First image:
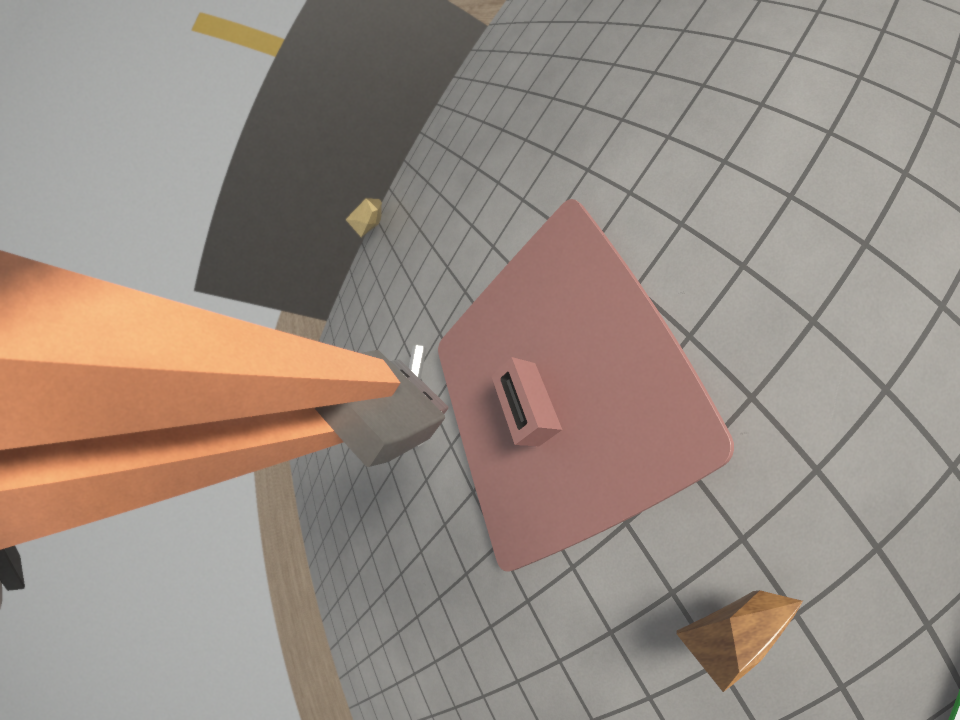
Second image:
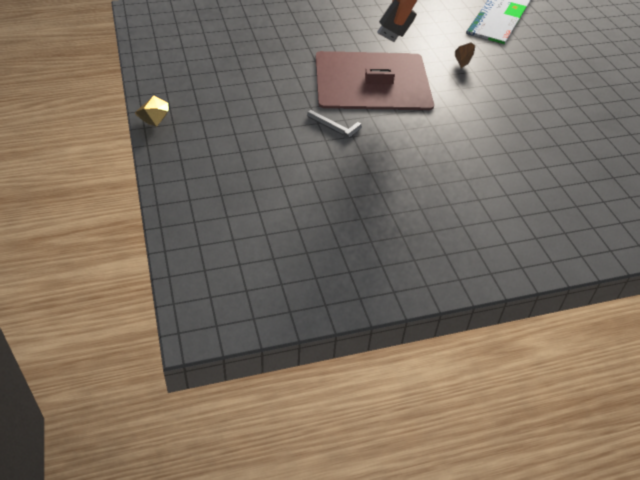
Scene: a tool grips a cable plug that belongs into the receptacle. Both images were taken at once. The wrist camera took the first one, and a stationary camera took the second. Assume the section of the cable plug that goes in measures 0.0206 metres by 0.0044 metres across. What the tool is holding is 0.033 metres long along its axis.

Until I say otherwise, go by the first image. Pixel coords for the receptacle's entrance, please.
(513, 400)
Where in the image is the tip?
(419, 387)
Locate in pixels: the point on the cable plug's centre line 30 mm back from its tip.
(348, 412)
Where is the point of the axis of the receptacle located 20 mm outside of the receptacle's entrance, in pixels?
(465, 392)
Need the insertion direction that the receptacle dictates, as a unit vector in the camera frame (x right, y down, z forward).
[0.76, 0.16, 0.62]
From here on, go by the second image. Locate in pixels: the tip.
(385, 37)
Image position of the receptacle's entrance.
(380, 70)
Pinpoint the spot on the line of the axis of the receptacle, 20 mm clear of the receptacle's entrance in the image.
(382, 52)
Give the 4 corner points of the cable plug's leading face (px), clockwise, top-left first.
(376, 31), (392, 40), (394, 42), (378, 33)
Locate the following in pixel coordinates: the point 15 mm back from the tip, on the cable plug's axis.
(394, 23)
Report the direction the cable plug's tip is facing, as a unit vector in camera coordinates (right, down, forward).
[-0.53, 0.72, 0.45]
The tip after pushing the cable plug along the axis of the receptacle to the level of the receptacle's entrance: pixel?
(381, 70)
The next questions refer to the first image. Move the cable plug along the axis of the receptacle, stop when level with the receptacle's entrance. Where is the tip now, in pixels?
(512, 402)
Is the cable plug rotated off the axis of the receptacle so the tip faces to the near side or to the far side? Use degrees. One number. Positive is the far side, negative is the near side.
28
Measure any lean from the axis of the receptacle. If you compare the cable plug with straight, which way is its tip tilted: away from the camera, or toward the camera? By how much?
Away from the camera, 28 degrees
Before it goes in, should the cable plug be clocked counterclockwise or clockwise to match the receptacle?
clockwise
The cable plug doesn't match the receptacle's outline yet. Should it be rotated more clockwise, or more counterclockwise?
It should be rotated more clockwise.
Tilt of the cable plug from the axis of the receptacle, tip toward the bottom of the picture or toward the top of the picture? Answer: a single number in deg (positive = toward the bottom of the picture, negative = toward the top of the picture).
-16
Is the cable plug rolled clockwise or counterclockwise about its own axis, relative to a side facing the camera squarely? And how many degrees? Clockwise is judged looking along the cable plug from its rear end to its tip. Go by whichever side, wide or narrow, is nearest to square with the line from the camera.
Counterclockwise, 31°
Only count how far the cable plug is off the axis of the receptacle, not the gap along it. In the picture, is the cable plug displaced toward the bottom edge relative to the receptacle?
Yes
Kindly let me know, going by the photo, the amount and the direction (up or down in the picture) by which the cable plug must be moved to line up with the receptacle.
Up, 1.0 mm
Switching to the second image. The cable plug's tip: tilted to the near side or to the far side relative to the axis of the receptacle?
Near side
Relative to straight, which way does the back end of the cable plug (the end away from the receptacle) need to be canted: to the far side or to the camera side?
Camera side
